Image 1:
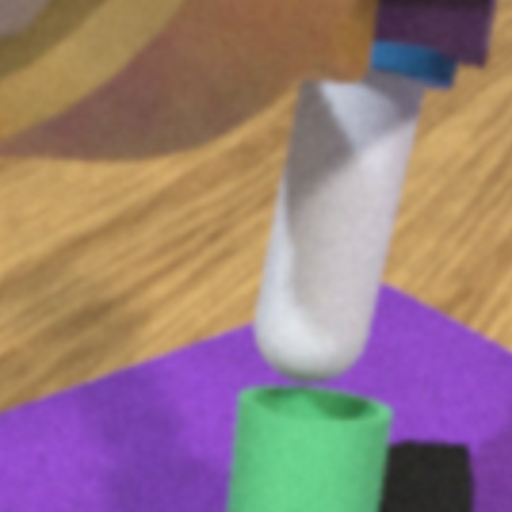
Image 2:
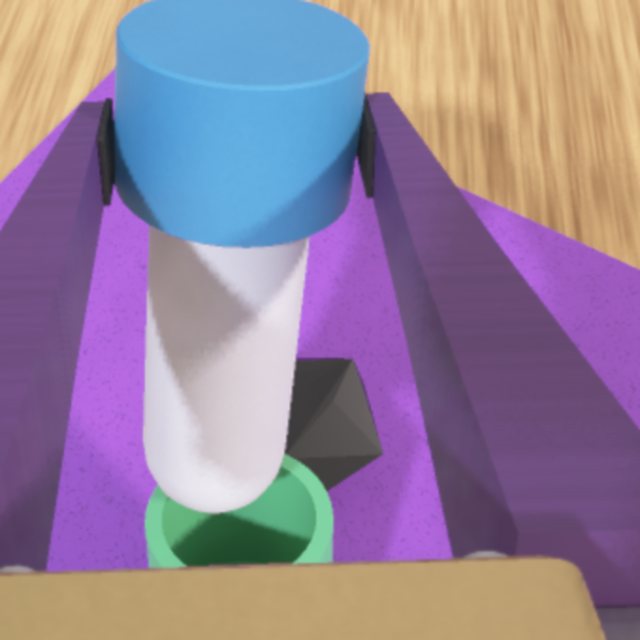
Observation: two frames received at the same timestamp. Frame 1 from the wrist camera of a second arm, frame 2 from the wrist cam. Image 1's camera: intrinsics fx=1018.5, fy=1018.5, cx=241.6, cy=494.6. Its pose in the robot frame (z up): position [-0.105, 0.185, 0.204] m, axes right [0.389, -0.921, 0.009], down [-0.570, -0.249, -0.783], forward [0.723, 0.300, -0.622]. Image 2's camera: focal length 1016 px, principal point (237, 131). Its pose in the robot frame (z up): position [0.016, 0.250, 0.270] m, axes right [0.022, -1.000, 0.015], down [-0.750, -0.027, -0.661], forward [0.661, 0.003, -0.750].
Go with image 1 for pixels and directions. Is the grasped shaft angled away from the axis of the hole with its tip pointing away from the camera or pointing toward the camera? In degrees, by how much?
1° away
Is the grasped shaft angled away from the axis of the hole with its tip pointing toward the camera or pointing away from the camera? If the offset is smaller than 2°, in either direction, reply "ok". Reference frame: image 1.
ok
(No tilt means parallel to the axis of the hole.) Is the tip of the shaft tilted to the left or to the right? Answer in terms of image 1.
The tip is tilted to the left.
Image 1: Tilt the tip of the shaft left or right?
Right
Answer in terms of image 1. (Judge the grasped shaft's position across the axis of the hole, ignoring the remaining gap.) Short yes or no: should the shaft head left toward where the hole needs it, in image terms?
No
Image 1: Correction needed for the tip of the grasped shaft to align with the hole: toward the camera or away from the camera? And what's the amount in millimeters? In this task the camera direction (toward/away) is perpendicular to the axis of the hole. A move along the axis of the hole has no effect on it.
4.4 mm toward
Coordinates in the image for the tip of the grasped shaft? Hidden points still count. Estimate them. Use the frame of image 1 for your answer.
(299, 379)
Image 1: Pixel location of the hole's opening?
(315, 403)
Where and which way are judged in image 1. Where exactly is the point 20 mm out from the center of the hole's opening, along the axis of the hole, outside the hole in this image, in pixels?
(325, 320)
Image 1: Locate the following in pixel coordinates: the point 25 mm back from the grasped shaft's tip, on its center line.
(321, 277)
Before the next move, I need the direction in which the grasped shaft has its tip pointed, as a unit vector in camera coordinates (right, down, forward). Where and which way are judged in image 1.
[-0.19, 0.92, 0.34]
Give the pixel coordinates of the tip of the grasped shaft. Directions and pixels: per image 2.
(210, 487)
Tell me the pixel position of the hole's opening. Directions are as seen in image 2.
(238, 515)
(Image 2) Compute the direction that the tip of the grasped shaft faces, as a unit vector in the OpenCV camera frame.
[-0.06, 0.88, 0.47]
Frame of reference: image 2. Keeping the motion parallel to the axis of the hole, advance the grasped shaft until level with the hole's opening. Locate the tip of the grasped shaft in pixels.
(211, 503)
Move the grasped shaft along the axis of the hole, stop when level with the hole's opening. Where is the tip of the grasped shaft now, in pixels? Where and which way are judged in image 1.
(297, 397)
